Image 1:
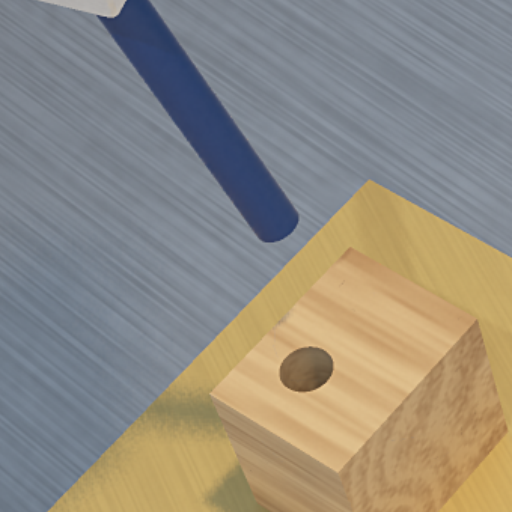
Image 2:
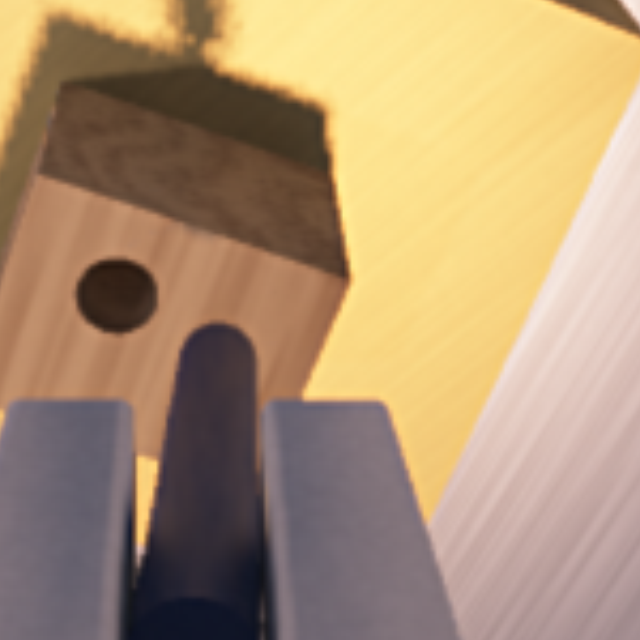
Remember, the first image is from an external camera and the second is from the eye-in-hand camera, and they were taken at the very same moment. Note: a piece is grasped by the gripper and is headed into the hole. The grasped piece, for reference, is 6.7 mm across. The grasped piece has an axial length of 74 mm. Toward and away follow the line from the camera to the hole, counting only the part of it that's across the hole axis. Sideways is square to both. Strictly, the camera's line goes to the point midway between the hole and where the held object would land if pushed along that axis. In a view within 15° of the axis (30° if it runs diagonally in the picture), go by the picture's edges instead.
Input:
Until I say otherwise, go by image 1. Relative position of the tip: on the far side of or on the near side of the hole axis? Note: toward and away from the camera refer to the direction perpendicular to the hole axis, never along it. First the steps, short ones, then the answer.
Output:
Image 1: tip at (277, 224), hole at (306, 369)
Image 2: tip at (218, 360), hole at (116, 296)
Let g be the gap along the axis, d the offset away from image 1's camera, and s the offset to the right in image 1
s ≈ 3.3 mm
In image 1 it looks 20.6 mm out along the axis: 0.6 g + 0.8 d - 0.01 s = 20.6
In image 2 it looks 4.4 mm out along the axis: 0.39 g - 0.65 d + 0.65 s = 4.4
Solving: g = 21.7 mm, d = 9.5 mm
So: far side
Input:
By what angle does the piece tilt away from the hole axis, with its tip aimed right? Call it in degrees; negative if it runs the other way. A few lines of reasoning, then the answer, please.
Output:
Tip at (277, 224)
30 mm back along its center line: (177, 84)
If it were straight, that would be at (227, 85)
The difference has a component of 45.9 px left
At about 7.7 px/mm, that's 45.9 / 7.7 = 6.0 mm
Its rear end leans asin(6.0 / 30) = 12° that way, so its tip points right
So: 12
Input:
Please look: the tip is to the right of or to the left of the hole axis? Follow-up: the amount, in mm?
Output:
3.3 mm right
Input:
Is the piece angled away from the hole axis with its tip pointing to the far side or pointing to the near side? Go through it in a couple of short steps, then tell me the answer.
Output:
Tip at (277, 224)
30 mm back along its center line: (177, 84)
If it were straight, that would be at (227, 85)
The difference has a component of 21.6 px to the far side
At about 5.56 px/mm, that's 21.6 / 5.56 = 3.9 mm
Its rear end leans asin(3.9 / 30) = 7° that way, so its tip points to the near side
So: near side
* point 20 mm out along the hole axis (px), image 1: (276, 288)
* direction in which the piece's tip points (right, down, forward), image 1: [0.30, 0.60, 0.74]
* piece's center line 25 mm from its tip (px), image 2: (212, 428)
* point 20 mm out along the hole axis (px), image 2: (106, 386)
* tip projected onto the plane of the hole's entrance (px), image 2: (218, 265)
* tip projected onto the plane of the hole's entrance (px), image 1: (309, 312)
